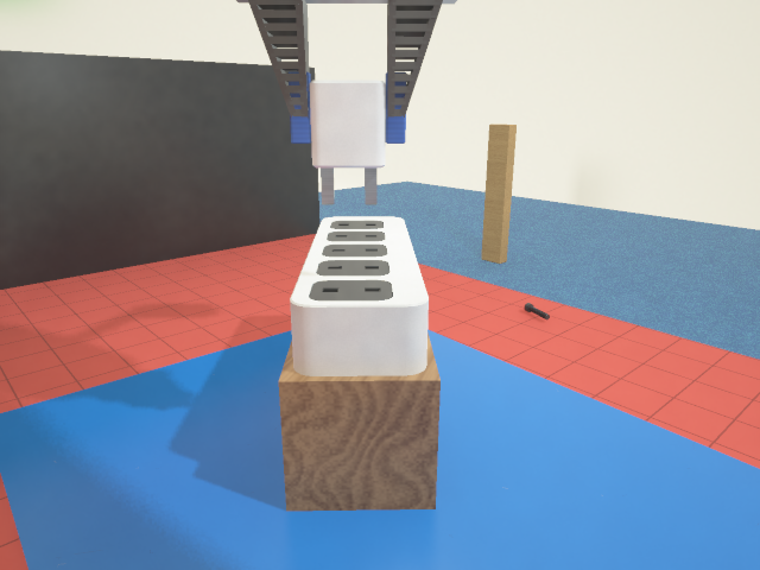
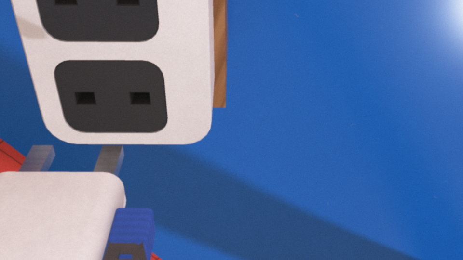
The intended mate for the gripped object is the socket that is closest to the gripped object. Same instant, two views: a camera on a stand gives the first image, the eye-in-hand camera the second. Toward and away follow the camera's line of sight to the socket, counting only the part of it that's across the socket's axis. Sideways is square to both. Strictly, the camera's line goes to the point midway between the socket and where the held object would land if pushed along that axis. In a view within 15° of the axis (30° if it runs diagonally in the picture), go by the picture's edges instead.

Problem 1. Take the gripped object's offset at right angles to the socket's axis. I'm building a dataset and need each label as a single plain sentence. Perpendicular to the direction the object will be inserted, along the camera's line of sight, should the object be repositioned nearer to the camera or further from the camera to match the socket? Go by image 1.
It should be repositioned nearer to the camera.
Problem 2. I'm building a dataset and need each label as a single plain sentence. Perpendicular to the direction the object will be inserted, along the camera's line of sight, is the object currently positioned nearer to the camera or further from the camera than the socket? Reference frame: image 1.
It is positioned further from the camera.
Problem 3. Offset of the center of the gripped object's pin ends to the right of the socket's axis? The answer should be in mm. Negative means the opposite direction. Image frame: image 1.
-0.2
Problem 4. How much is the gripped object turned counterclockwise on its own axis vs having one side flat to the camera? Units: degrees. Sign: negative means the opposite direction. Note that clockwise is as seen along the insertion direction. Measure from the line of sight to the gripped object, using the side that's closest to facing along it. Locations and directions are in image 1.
-2
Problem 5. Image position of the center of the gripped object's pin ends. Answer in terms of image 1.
x=349, y=204
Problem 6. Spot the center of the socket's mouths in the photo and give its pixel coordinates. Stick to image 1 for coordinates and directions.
x=351, y=289
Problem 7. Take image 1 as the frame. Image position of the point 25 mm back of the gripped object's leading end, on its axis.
x=348, y=154
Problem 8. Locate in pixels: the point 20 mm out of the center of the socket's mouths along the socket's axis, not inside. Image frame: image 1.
x=350, y=252
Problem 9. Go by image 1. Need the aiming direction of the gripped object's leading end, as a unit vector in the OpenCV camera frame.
[0.00, 0.95, 0.31]
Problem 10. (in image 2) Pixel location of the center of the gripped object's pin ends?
x=79, y=149
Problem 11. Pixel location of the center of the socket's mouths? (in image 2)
x=112, y=98
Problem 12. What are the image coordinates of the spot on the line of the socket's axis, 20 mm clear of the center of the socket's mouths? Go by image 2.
x=101, y=127
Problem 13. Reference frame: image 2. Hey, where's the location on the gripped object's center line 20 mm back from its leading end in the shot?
x=61, y=192
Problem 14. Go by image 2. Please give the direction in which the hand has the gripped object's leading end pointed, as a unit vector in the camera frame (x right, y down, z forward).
[0.01, -0.58, 0.81]
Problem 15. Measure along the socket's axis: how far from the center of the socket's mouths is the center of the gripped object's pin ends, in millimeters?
43.7 mm
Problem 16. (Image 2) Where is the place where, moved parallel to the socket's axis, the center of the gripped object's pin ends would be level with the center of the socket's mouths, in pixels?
x=108, y=80
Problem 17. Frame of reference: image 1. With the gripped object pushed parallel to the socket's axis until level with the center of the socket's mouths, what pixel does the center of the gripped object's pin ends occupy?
x=350, y=285
